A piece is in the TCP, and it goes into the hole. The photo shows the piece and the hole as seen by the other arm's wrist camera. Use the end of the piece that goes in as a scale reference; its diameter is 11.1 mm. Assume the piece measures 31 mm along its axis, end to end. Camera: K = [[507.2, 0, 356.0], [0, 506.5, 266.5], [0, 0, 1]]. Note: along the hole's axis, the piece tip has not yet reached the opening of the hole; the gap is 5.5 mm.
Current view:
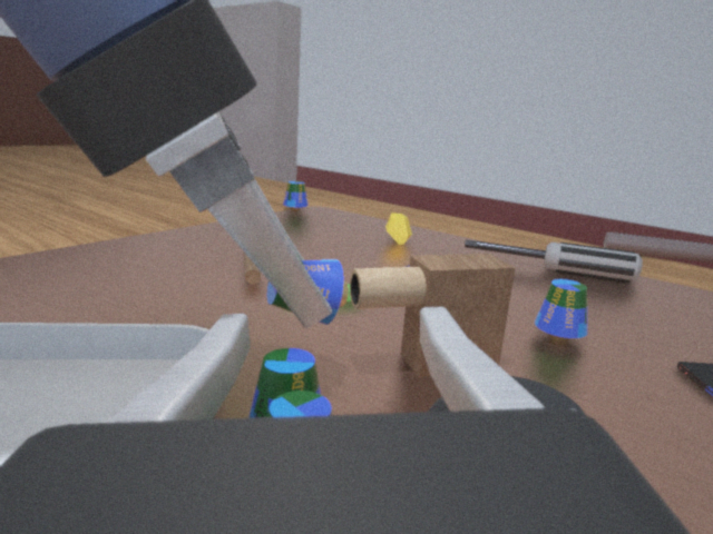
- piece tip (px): (343, 294)
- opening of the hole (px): (354, 289)
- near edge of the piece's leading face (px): (348, 294)
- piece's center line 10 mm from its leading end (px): (321, 290)
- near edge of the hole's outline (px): (359, 288)
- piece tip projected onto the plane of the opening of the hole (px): (355, 293)

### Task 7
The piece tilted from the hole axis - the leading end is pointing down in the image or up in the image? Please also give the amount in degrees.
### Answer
11.2° down

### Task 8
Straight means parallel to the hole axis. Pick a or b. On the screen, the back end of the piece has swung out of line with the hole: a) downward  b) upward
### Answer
b

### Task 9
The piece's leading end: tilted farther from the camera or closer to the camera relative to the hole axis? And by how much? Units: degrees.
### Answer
6.5° farther

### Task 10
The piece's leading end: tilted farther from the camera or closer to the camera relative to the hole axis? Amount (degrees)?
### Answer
6.5° farther

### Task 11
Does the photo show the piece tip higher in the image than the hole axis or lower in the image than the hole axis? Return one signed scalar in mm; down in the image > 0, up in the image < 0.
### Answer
2
